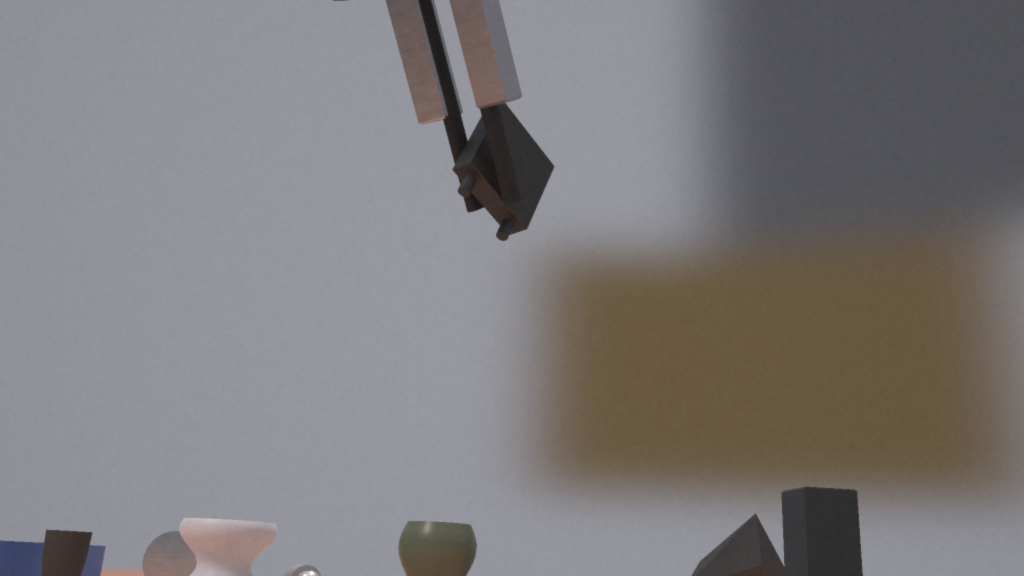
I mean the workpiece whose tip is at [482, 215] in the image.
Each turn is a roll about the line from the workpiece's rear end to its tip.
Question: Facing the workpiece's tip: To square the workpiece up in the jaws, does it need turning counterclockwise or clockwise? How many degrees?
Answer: 9° clockwise
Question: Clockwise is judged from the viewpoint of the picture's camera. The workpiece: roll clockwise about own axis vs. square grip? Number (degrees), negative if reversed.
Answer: -9
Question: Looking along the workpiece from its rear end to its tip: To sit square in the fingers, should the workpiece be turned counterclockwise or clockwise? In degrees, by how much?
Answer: 9° counterclockwise
